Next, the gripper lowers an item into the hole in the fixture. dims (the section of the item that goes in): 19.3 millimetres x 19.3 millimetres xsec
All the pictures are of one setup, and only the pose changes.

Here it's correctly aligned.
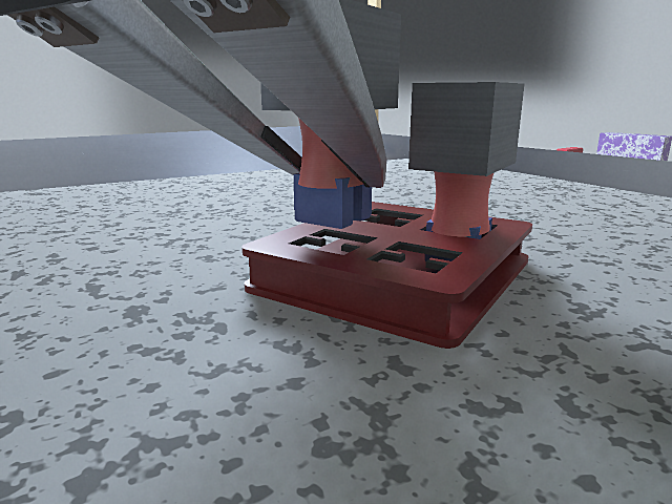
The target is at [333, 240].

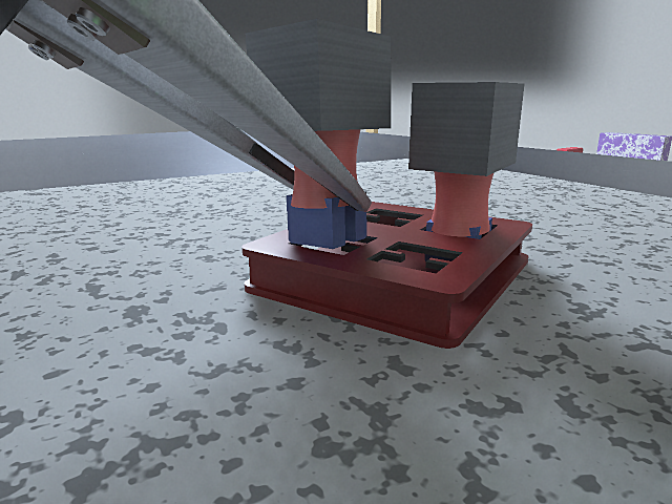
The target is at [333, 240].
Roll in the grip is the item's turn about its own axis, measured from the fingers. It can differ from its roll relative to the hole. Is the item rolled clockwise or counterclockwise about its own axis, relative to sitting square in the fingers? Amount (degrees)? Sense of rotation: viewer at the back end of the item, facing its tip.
counterclockwise, 15 deg
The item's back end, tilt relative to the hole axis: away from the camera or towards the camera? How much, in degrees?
away, 4 deg
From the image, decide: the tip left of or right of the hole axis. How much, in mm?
left, 1.9 mm
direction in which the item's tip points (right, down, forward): [0.03, 0.97, 0.24]

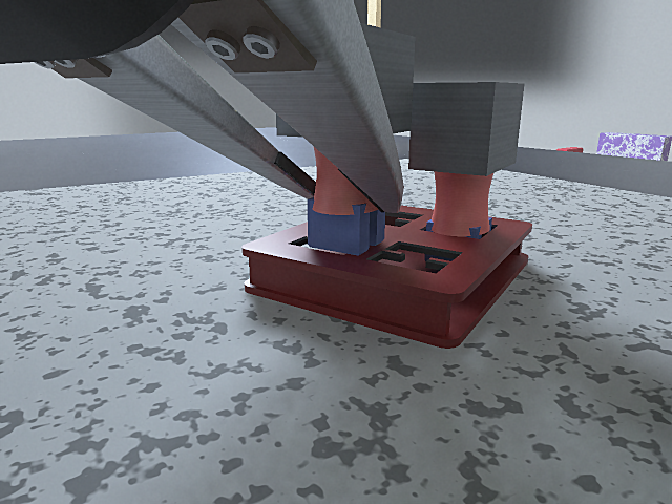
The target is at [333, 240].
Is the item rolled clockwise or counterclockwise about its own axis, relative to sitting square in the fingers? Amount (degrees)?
counterclockwise, 3 deg
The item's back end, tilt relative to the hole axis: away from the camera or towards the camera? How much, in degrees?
0 deg
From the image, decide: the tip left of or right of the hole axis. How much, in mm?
right, 4.7 mm
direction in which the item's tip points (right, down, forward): [0.00, 0.95, 0.31]

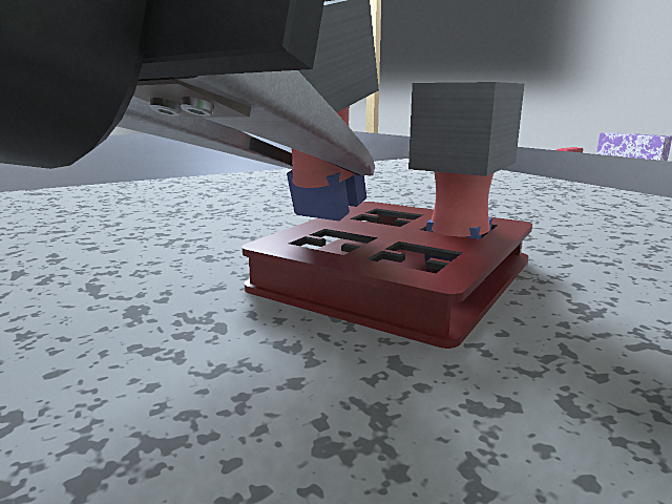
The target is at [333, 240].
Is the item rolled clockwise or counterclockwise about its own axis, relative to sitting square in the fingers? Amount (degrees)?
0 deg
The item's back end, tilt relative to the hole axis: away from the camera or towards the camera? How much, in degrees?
towards, 11 deg
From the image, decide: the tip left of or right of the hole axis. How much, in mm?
left, 0.7 mm
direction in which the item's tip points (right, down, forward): [0.14, 0.87, 0.48]

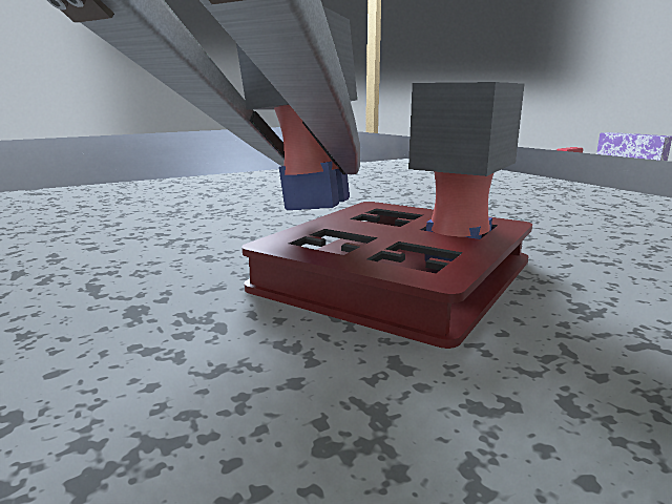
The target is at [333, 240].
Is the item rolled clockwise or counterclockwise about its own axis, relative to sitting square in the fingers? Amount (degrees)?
counterclockwise, 13 deg
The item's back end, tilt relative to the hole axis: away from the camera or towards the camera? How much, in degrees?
away, 4 deg
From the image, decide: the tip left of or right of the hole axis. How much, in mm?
left, 5.5 mm
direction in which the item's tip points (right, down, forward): [0.12, 0.96, 0.25]
